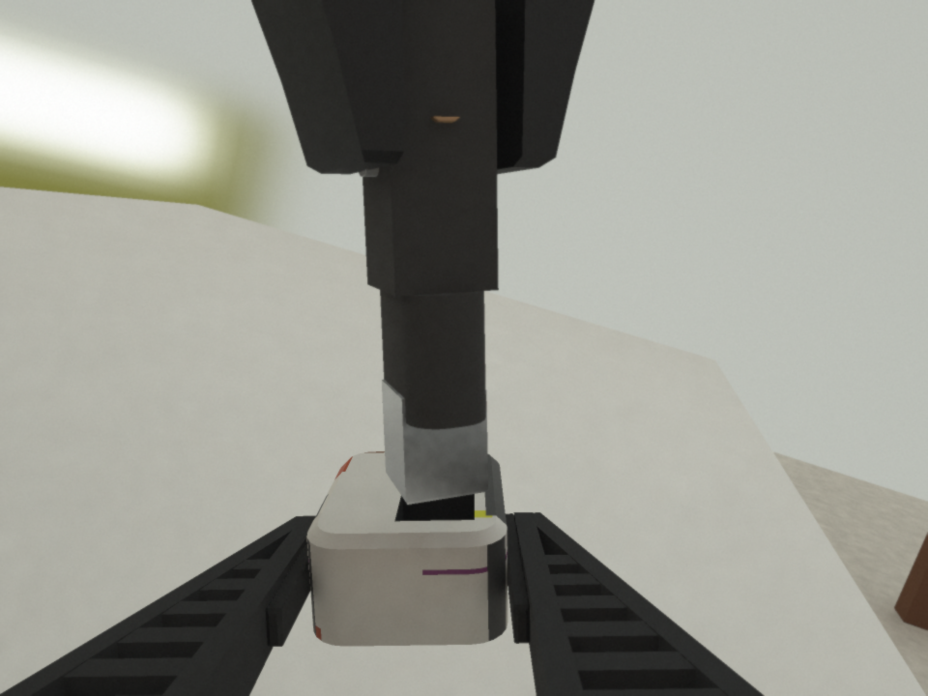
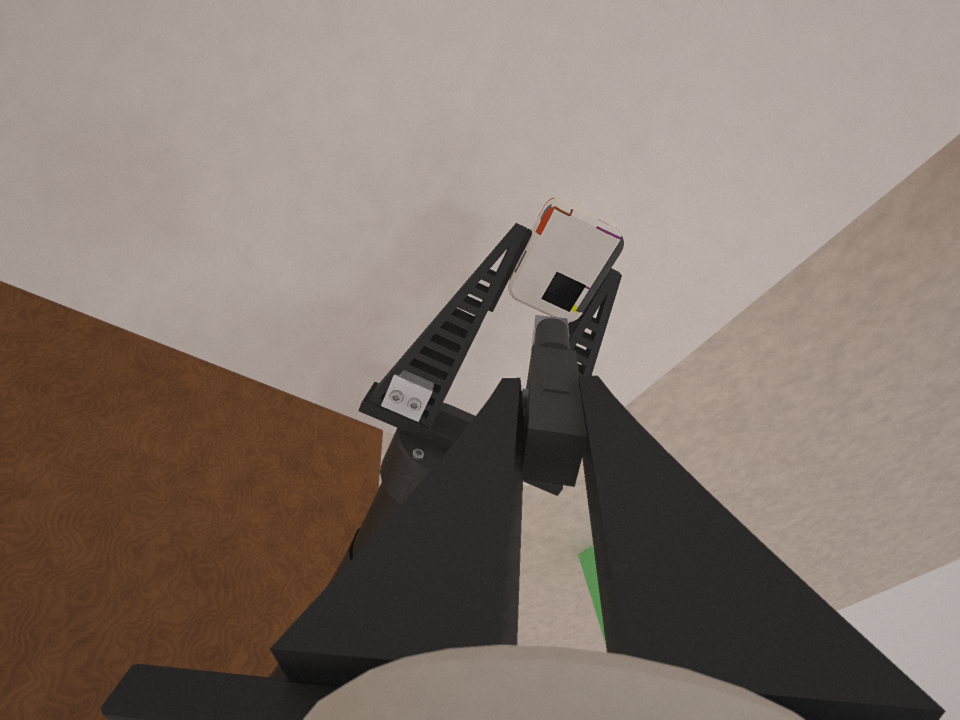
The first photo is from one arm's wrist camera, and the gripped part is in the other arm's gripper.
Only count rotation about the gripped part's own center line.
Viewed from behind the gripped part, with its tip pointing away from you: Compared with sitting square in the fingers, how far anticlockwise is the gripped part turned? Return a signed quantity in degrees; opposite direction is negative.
-10
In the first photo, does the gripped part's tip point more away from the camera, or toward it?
away
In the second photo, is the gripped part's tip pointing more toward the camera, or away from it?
away
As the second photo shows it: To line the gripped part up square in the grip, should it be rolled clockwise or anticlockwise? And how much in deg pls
10° anticlockwise
